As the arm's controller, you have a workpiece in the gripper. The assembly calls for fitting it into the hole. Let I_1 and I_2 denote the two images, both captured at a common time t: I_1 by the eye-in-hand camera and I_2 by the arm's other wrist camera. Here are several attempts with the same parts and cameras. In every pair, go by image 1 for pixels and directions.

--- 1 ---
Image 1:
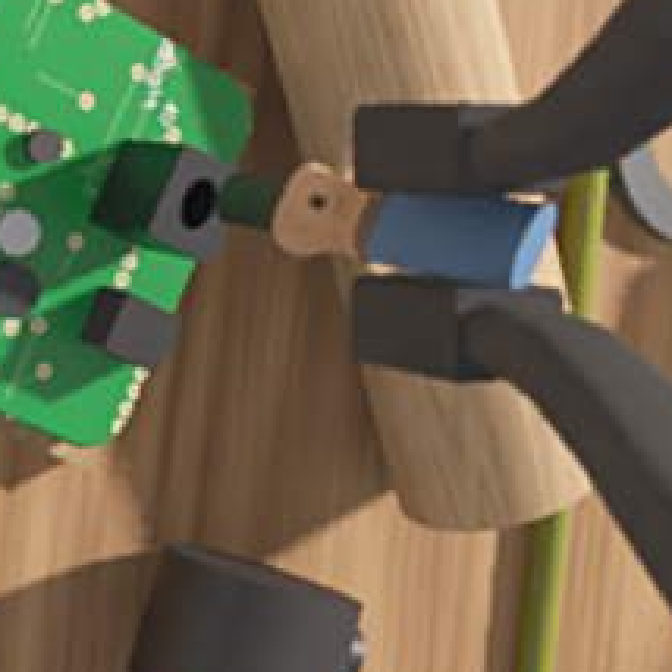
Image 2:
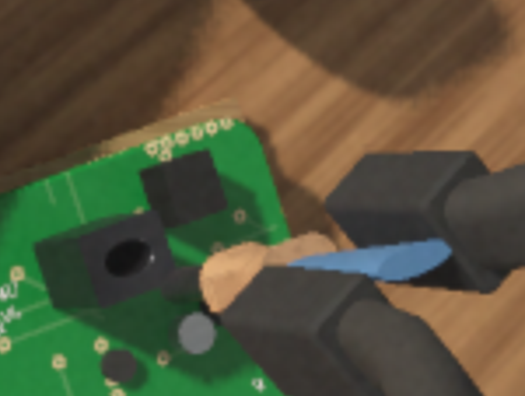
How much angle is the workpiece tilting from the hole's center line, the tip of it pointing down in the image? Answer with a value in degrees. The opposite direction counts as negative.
-1
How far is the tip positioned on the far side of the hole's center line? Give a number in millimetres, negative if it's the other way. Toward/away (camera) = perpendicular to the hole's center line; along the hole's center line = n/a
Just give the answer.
-3.4
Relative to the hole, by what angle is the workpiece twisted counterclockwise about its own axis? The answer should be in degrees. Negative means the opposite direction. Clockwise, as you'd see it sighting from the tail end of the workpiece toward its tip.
-1
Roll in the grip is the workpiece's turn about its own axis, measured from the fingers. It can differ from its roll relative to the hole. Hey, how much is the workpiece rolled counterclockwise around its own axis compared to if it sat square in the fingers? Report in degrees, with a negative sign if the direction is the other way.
-26
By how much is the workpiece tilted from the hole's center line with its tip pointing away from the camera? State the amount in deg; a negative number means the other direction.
-1
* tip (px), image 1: (232, 197)
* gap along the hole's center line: 12.8 mm

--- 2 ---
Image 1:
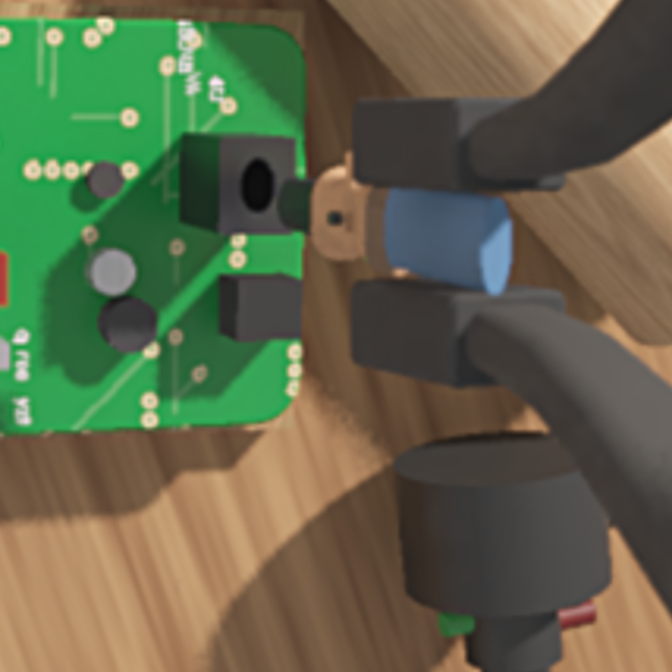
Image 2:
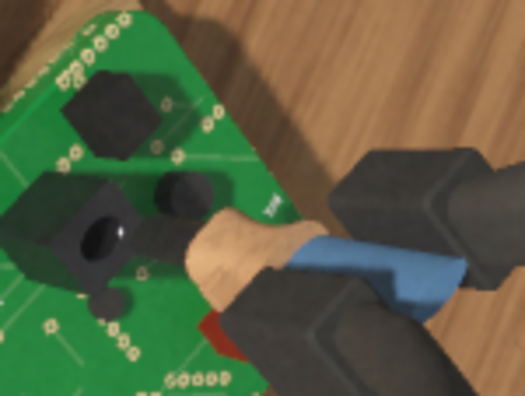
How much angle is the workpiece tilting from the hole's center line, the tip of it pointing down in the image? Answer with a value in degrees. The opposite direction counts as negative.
0
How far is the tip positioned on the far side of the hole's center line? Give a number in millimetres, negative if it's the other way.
1.0
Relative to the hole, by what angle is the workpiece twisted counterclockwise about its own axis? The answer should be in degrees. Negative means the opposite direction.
0
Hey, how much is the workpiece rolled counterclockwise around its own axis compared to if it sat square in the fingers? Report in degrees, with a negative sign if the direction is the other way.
0
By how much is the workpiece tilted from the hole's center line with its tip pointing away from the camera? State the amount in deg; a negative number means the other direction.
0
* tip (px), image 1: (293, 203)
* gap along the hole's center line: 9.5 mm

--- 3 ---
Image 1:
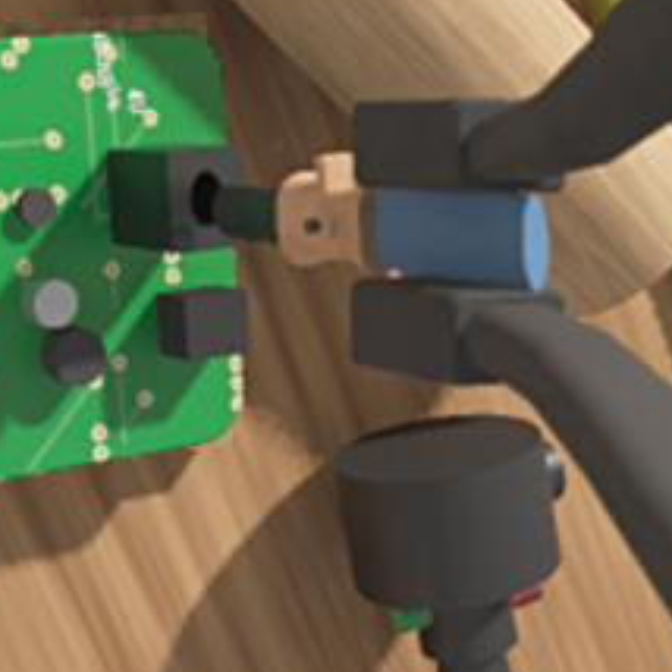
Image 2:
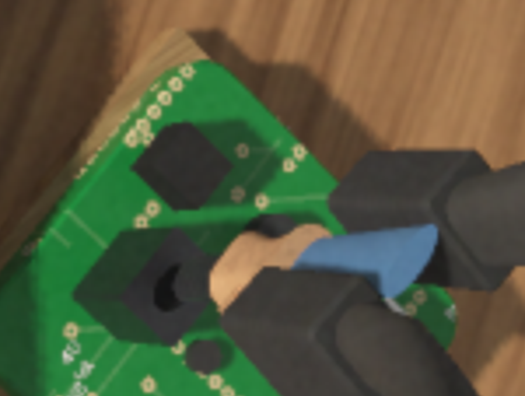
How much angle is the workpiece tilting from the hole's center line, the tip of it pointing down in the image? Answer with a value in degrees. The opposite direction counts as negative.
0
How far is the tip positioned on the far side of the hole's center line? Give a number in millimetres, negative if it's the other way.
0.6
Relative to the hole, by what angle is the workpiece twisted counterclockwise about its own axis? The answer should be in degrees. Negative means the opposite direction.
1
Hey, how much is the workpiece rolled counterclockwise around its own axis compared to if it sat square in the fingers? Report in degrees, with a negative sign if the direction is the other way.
5
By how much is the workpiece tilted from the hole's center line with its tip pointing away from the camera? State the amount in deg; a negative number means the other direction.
-3
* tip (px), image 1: (228, 211)
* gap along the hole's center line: 3.9 mm
